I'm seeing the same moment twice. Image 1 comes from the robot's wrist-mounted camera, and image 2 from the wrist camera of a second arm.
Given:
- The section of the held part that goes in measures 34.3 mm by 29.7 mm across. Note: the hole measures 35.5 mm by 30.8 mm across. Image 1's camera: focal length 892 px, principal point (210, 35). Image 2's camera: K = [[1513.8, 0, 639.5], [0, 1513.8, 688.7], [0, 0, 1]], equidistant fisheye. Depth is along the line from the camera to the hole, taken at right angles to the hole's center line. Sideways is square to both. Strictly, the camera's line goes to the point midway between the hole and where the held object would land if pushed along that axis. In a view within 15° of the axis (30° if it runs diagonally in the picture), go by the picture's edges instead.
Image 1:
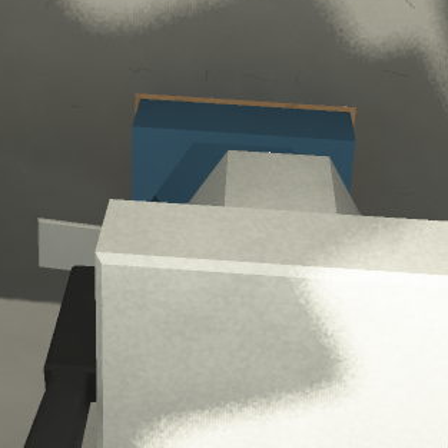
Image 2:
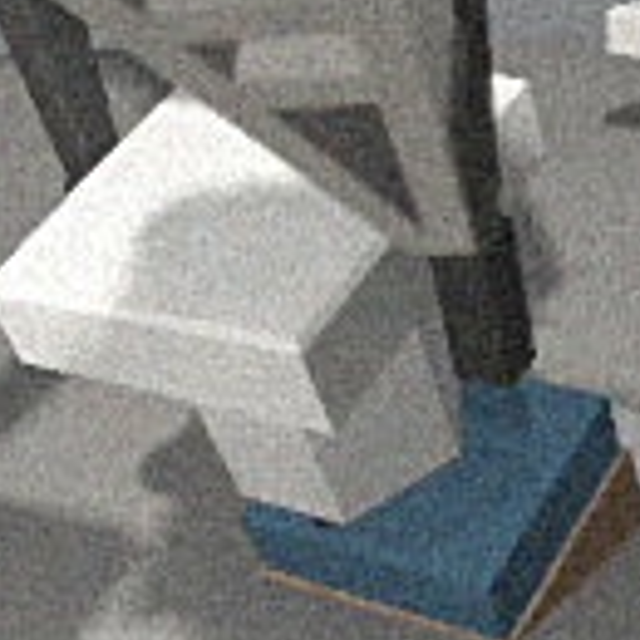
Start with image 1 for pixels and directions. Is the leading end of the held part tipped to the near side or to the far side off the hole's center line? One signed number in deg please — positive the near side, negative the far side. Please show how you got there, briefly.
Leading end at (272, 226)
30 mm back along its center line: (274, 347)
If it were straight, that would be at (273, 345)
The difference has a component of 2.1 px to the far side
At about 5.43 px/mm, that's 2.1 / 5.43 = 0.4 mm
Its rear end leans asin(0.4 / 30) = 1° that way, so its leading end points to the near side
So: 1
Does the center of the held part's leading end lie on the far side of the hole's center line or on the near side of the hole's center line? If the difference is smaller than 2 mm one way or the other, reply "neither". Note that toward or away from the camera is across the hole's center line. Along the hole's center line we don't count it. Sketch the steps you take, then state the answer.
Image 1: leading end at (272, 226), hole at (238, 217)
Image 2: leading end at (351, 428), hole at (421, 456)
Let g be the gap along the axis, d the offset away from image 1's camera, and s the offset to the right in image 1
s ≈ 6.3 mm
In image 1 it looks 1.2 mm out along the axis: 0.56 g + 0.83 d - 0.03 s = 1.2
In image 2 it looks -7.4 mm across the axis (right is positive): 0.69 d - 0.73 s = -7.4
Solving: g = 8.5 mm, d = -4.1 mm
So: Near side
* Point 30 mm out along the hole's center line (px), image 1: (232, 326)
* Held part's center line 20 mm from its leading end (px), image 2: (306, 318)
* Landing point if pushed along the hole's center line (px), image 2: (369, 469)
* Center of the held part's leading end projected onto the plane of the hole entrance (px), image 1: (272, 199)
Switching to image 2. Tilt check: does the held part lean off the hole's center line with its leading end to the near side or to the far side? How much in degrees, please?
Near side, 1°
